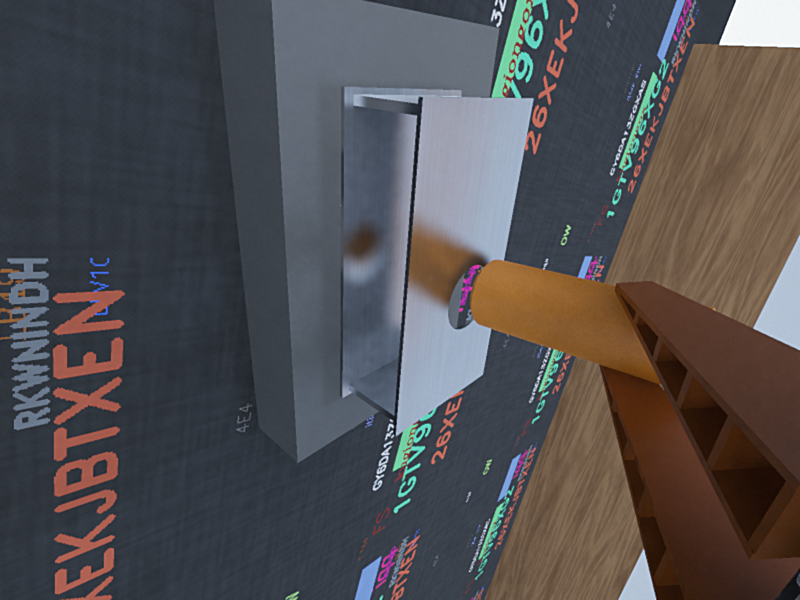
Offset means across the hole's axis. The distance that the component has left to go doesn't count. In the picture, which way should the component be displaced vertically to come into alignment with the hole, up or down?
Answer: Down
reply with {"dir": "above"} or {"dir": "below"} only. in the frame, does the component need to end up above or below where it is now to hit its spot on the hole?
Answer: {"dir": "below"}
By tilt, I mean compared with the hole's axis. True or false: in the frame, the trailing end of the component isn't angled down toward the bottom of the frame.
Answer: True
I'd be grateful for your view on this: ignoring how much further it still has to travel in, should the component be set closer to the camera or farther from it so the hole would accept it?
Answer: closer
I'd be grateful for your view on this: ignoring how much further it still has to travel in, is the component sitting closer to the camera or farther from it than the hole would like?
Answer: farther
